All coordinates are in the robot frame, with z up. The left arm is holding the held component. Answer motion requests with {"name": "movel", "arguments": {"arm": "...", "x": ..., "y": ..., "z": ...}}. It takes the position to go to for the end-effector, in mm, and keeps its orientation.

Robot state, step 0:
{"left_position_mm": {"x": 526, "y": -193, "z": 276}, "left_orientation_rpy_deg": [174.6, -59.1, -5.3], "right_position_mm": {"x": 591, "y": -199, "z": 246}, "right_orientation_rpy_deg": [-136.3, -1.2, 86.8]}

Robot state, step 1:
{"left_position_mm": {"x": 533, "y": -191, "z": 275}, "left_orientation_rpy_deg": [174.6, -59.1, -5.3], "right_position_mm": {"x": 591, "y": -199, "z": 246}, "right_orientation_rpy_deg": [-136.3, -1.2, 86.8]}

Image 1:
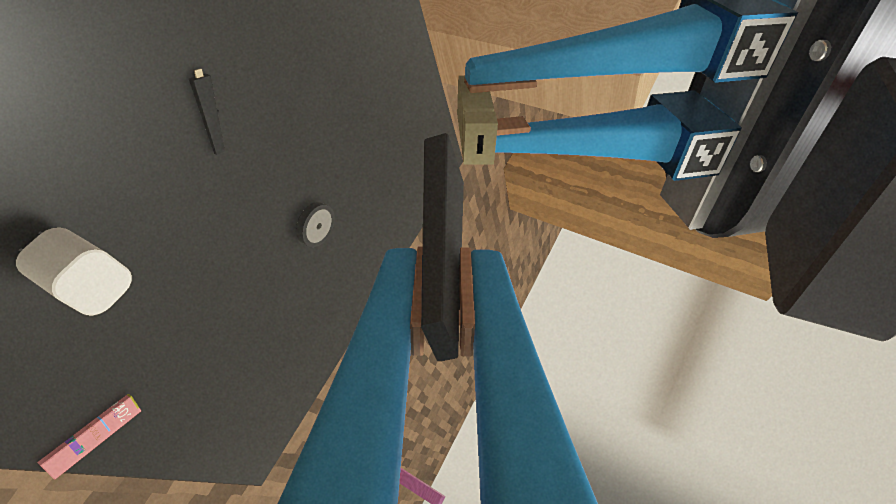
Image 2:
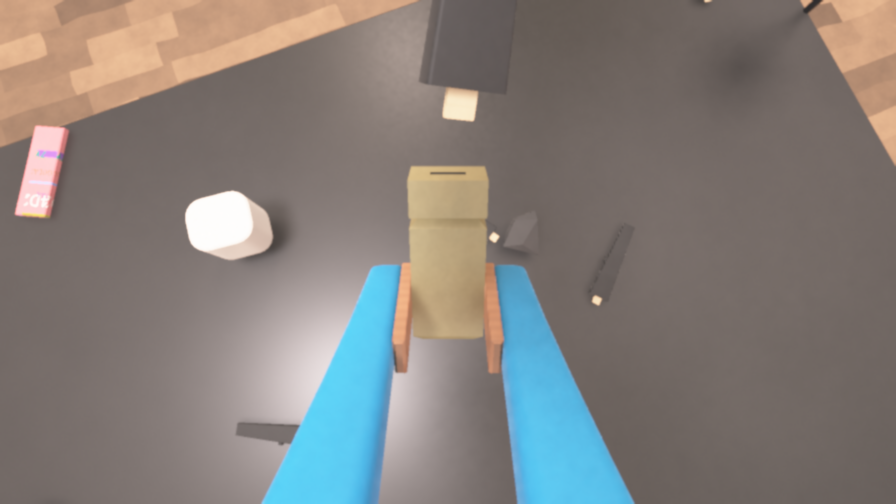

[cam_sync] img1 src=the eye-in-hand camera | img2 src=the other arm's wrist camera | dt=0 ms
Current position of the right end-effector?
{"x": 591, "y": -199, "z": 246}
